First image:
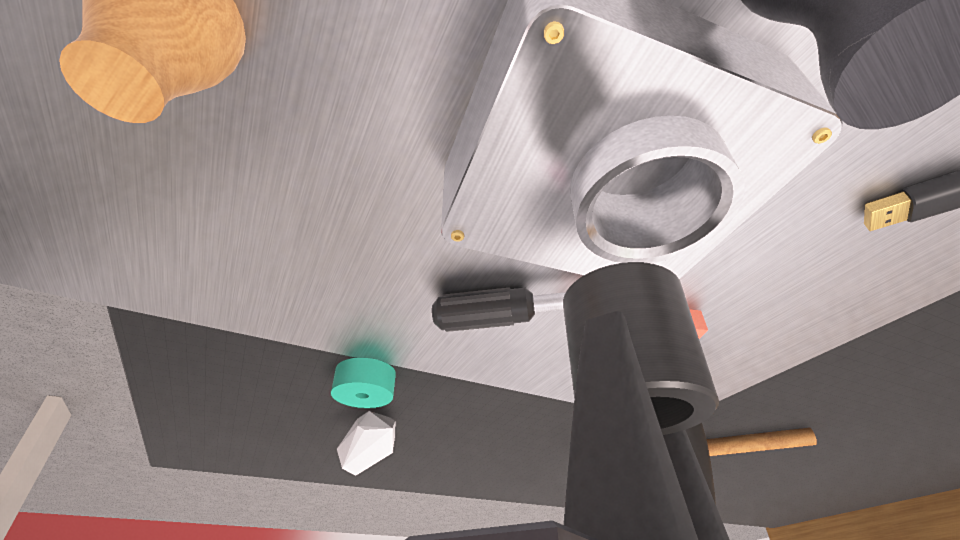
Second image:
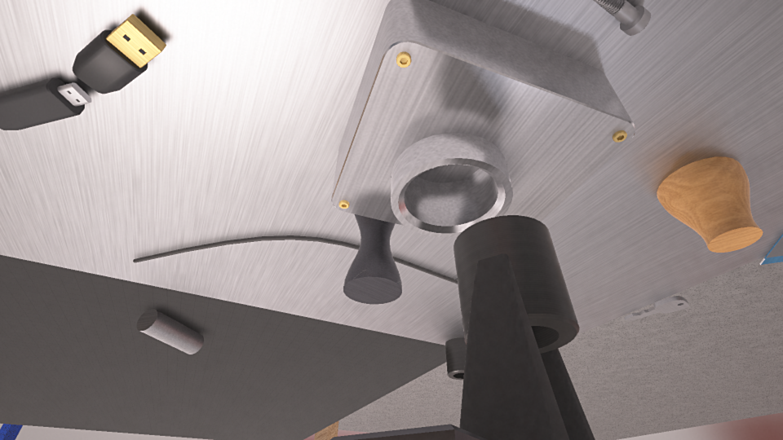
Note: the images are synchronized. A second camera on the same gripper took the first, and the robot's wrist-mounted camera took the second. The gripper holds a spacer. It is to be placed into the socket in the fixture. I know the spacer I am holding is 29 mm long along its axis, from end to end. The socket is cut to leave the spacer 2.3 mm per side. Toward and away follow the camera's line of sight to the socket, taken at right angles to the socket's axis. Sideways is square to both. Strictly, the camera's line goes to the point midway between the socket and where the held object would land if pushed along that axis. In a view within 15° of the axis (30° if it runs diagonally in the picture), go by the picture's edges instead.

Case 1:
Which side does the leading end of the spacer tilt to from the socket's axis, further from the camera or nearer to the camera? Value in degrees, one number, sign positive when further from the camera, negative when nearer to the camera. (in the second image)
0

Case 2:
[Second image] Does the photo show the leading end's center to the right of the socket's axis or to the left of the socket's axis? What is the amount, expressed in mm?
Right, 13.4 mm

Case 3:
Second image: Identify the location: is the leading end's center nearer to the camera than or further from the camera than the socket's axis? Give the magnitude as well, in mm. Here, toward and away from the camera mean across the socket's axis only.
Nearer, 3.8 mm
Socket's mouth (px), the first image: (657, 213)
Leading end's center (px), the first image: (621, 298)
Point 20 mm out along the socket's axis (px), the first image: (678, 274)
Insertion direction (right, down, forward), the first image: [-0.01, -0.78, 0.62]
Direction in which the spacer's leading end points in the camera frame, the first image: [0.01, -0.78, 0.63]
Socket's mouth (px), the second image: (450, 202)
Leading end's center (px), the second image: (500, 244)
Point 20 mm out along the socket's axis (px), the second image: (456, 251)
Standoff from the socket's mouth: 21.9 mm
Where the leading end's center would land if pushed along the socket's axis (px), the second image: (490, 189)
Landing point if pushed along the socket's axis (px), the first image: (604, 232)

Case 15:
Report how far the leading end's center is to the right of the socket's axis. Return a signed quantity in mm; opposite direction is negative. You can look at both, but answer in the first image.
-13.9
